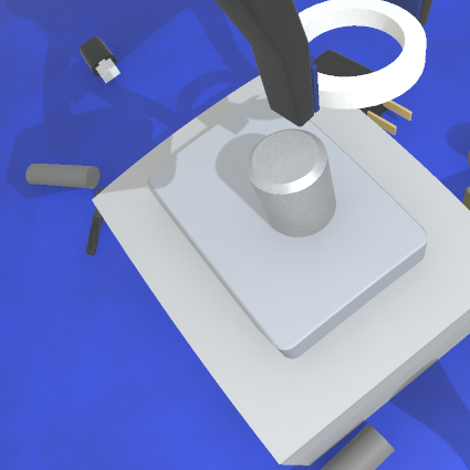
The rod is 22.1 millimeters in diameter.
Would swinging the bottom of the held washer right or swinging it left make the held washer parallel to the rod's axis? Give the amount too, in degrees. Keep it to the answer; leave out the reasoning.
0 deg

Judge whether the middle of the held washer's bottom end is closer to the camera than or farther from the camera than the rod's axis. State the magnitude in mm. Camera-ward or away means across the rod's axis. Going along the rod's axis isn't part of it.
19 mm farther

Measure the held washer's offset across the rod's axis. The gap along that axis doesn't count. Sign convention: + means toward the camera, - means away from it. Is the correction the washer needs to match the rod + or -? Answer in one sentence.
The correction is +.

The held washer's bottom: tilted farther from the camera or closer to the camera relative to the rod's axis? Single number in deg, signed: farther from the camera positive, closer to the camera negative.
1

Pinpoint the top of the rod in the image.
(285, 156)

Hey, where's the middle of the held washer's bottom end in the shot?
(351, 57)

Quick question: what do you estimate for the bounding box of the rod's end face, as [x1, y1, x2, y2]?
[251, 130, 318, 183]

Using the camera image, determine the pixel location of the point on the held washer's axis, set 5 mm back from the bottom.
(350, 44)

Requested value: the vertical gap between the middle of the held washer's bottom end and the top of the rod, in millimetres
14

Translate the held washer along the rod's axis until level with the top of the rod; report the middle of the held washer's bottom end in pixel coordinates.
(354, 91)
